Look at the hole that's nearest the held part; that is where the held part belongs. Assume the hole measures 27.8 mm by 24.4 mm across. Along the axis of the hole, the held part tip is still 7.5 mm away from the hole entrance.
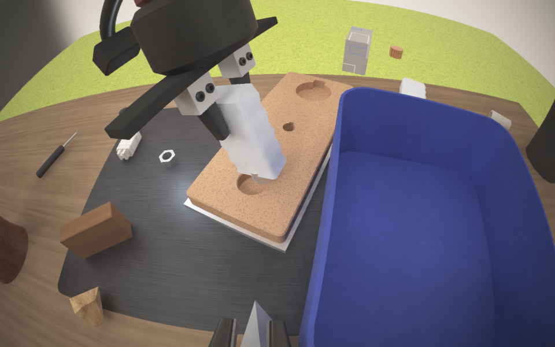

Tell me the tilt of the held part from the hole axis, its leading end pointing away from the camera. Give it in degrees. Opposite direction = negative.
-4
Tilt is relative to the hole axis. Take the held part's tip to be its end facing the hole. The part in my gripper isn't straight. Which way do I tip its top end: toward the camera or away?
Toward the camera.
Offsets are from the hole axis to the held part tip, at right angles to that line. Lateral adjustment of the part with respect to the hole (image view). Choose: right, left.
Left
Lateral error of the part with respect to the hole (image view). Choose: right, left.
Right
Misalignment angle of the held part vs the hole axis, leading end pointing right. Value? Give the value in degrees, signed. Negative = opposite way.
+15
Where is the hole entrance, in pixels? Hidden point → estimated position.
(252, 181)
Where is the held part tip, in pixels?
(266, 173)
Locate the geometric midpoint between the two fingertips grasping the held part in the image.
(236, 121)
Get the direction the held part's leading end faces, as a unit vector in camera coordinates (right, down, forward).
[0.30, 0.62, 0.73]
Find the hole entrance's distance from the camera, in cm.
20.0 cm
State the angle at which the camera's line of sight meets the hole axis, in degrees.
38
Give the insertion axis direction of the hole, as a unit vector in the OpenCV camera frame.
[0.03, 0.62, 0.78]
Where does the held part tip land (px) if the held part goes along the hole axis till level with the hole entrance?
(266, 179)
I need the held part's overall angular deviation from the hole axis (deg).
16
